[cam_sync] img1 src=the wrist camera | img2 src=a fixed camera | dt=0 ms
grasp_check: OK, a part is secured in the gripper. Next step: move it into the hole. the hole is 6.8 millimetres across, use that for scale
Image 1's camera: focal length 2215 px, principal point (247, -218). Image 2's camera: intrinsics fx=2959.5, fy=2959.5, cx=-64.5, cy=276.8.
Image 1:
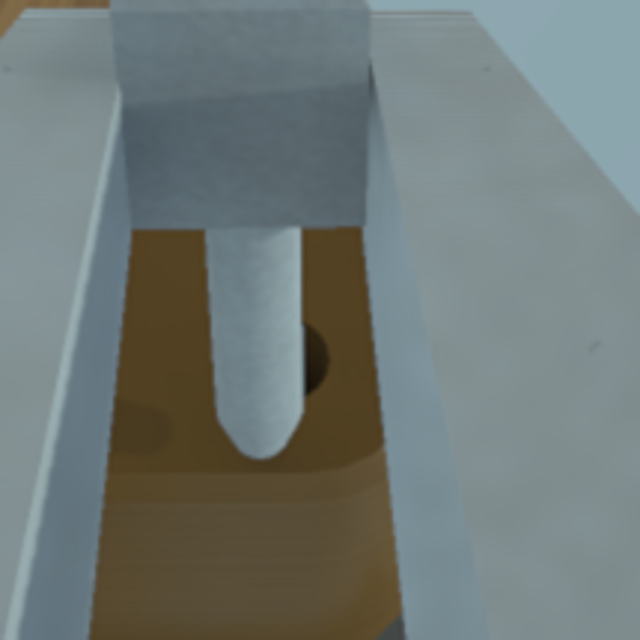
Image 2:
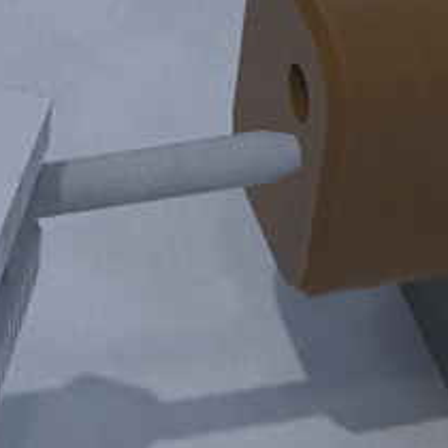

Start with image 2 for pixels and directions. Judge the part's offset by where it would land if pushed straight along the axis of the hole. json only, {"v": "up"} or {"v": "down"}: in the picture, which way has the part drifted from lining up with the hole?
{"v": "down"}
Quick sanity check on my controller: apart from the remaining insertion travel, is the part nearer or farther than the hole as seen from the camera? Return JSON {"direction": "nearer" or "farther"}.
{"direction": "nearer"}
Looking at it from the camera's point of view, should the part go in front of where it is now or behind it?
behind
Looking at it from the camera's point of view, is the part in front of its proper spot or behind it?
front
